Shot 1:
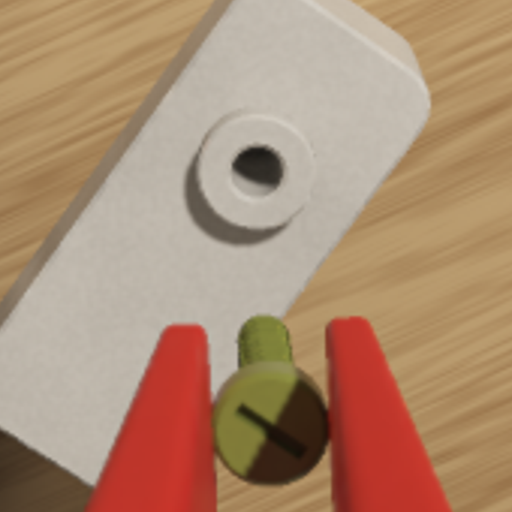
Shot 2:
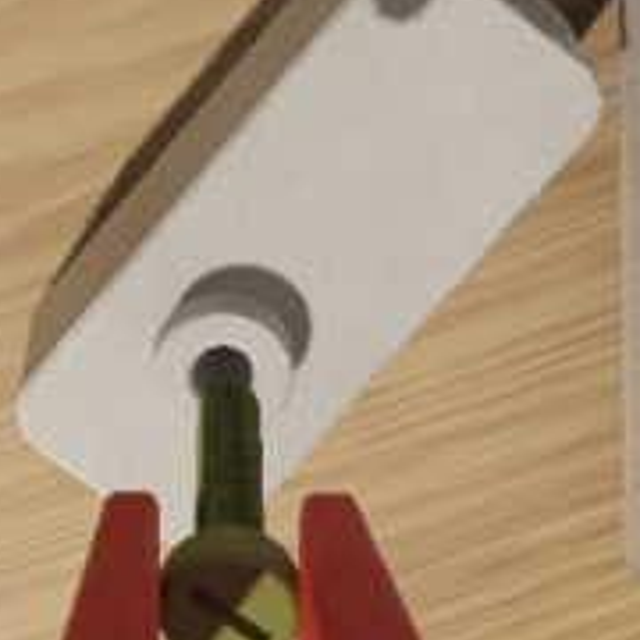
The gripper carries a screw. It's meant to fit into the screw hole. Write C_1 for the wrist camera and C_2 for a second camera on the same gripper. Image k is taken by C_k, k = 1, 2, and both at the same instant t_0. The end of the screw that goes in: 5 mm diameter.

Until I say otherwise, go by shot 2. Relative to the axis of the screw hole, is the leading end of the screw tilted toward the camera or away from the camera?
toward
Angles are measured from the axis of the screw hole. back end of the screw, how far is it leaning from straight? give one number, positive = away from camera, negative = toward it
+5°
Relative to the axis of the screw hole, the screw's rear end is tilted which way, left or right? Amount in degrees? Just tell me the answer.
1° left
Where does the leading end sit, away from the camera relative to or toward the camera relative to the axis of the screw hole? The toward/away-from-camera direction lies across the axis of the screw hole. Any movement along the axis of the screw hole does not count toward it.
toward
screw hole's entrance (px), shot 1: (256, 173)
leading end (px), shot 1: (263, 339)
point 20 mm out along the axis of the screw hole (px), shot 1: (257, 230)
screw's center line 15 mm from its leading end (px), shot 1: (267, 385)
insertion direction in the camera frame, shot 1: [-0.01, -0.23, 0.97]
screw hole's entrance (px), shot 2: (223, 376)
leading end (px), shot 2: (229, 407)
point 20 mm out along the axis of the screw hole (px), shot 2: (228, 479)
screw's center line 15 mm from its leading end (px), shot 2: (229, 514)
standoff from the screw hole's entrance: 25.6 mm
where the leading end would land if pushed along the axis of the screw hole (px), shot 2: (222, 282)
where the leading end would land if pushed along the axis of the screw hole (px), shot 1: (262, 254)
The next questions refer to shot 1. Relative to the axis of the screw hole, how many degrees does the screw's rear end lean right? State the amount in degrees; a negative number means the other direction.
1
